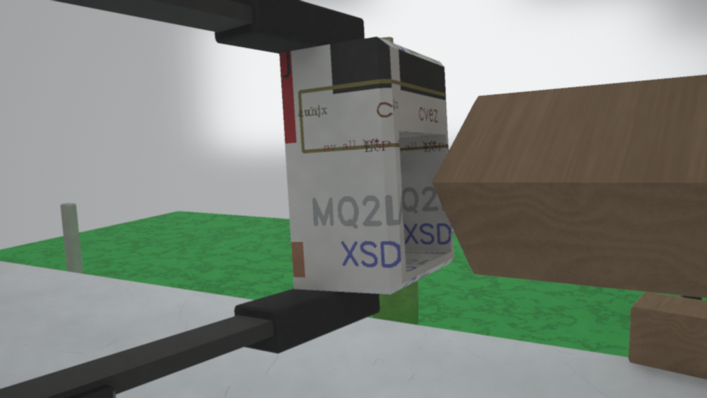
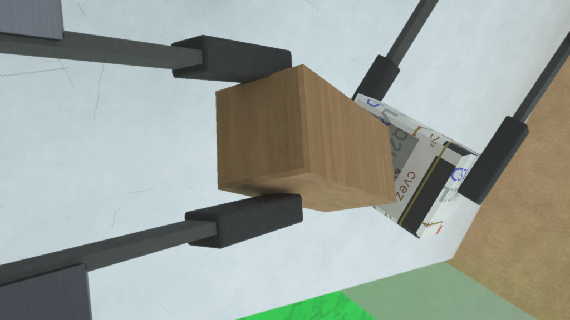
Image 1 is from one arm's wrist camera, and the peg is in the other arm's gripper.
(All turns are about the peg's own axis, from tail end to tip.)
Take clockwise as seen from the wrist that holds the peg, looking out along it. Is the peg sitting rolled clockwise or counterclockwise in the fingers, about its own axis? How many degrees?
8.1° counterclockwise
